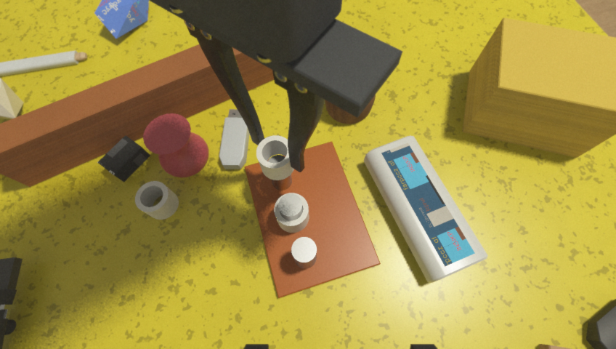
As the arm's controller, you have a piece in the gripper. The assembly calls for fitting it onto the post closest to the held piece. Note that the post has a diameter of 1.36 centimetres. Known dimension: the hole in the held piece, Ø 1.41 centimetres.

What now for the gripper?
It's lined up and straight, so slide it straight on.
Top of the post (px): (278, 164)
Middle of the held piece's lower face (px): (278, 164)
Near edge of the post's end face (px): (280, 174)
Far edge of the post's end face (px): (275, 155)
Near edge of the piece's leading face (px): (281, 179)
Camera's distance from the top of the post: 19.4 cm
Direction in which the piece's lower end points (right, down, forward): [0.02, 0.40, 0.92]
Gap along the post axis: 0.2 mm
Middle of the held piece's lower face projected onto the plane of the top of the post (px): (278, 164)
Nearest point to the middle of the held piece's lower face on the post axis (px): (278, 164)
